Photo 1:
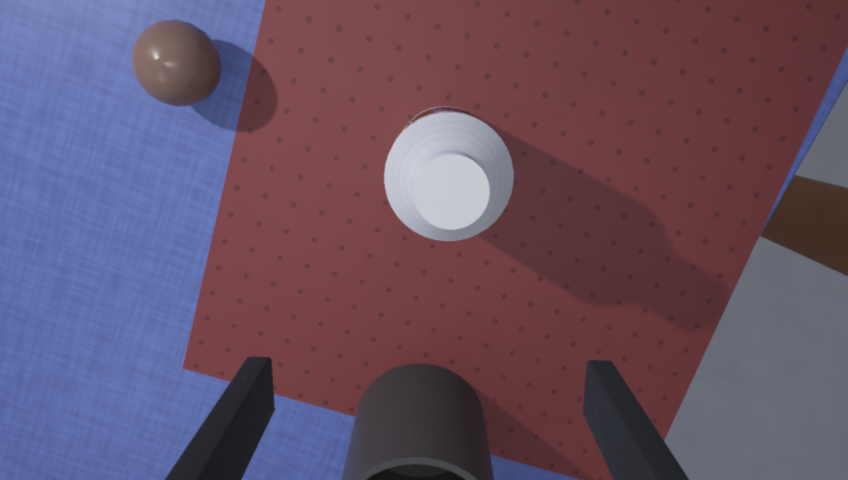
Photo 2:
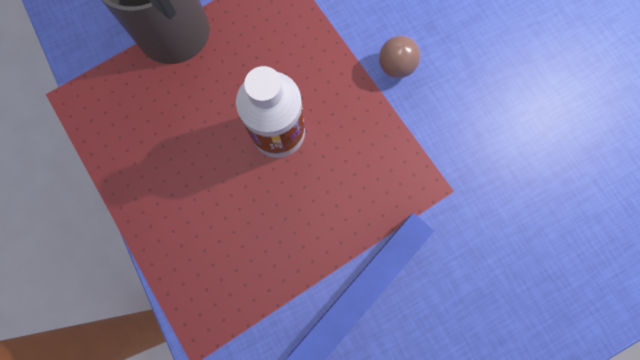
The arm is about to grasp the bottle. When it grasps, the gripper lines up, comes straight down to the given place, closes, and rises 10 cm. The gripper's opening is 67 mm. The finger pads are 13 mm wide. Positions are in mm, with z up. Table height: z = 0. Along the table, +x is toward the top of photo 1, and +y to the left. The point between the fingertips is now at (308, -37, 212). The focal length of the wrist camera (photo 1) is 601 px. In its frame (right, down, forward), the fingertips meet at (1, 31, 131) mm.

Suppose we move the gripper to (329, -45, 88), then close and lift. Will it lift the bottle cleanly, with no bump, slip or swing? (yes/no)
yes

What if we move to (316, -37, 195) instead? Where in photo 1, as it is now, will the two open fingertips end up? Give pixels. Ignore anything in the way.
(289, 318) and (568, 320)

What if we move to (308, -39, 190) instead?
(303, 341) and (568, 343)

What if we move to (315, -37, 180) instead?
(303, 301) and (555, 303)

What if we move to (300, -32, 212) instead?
(253, 414) and (556, 418)
